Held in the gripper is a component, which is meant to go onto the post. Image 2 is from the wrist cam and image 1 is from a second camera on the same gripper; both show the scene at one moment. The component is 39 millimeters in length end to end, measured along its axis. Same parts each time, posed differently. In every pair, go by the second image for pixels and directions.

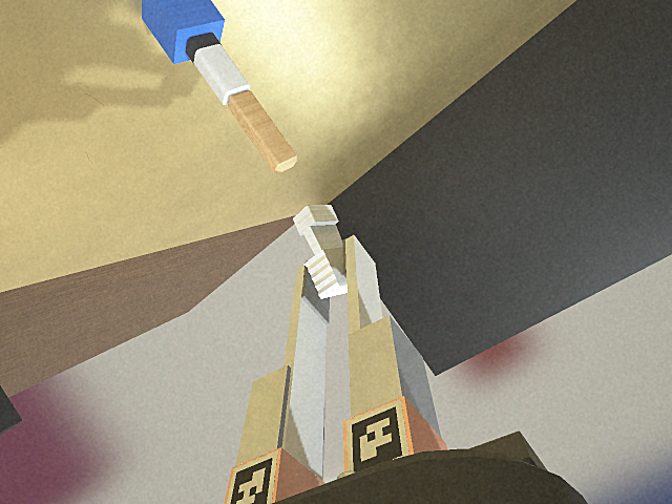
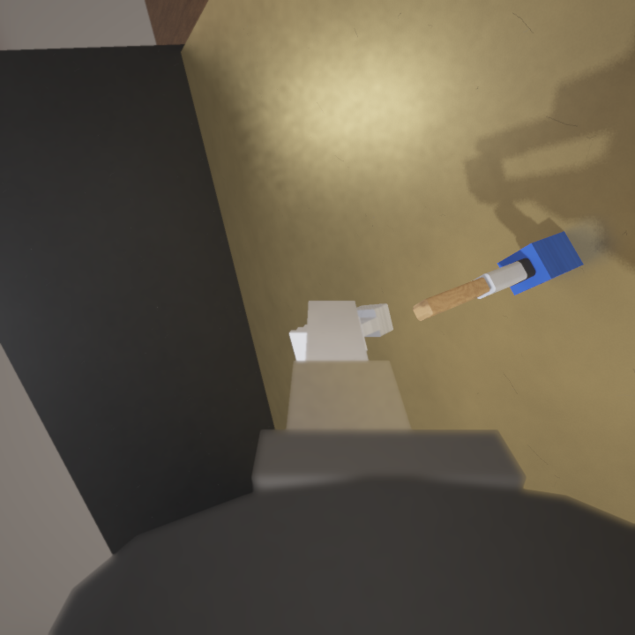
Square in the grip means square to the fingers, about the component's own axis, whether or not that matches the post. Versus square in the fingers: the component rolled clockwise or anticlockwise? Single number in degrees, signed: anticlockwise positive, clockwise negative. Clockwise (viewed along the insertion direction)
21
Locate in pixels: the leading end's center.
(376,317)
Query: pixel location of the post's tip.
(419,311)
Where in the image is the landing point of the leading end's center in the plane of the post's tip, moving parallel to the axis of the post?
(415,302)

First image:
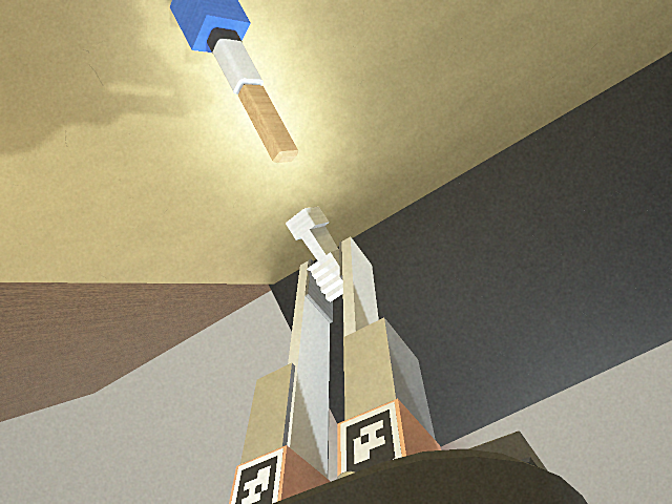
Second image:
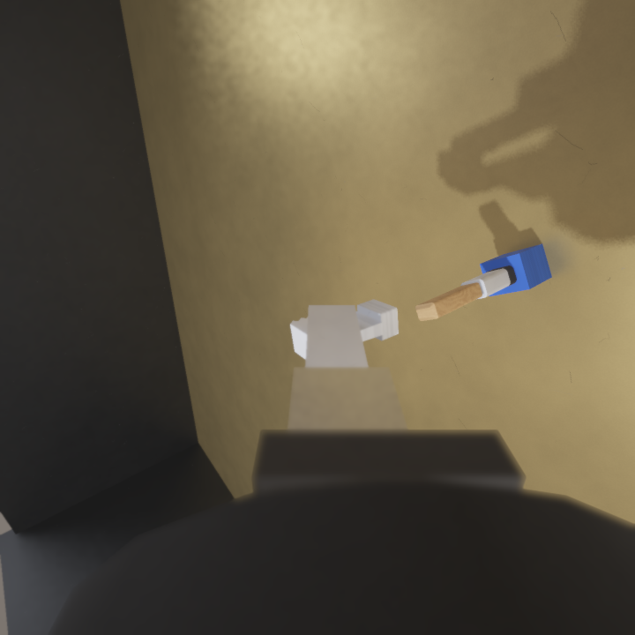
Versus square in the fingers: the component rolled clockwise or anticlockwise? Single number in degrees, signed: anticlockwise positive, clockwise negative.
6
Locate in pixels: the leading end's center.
(385,316)
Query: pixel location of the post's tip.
(424,313)
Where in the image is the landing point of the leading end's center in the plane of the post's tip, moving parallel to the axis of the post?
(423,299)

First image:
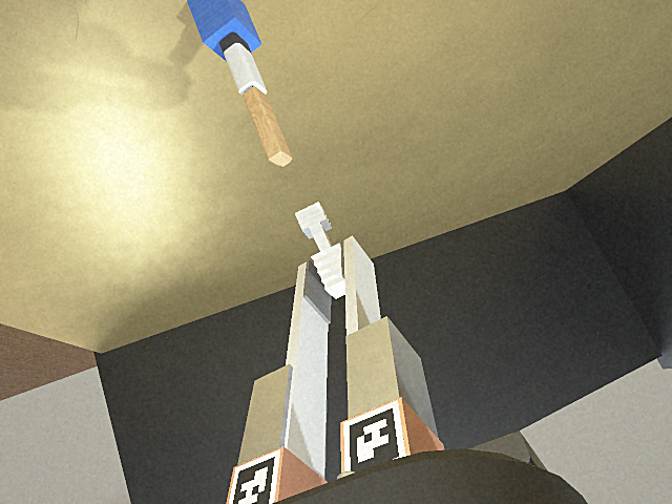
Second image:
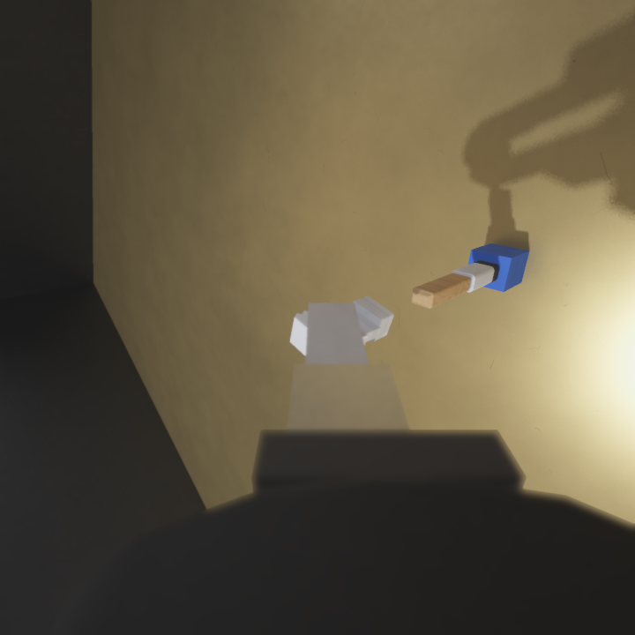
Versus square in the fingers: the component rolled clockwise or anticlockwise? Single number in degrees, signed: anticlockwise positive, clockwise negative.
-15
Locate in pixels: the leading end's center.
(377,315)
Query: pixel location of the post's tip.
(419,298)
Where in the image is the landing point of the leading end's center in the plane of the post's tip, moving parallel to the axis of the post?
(412,300)
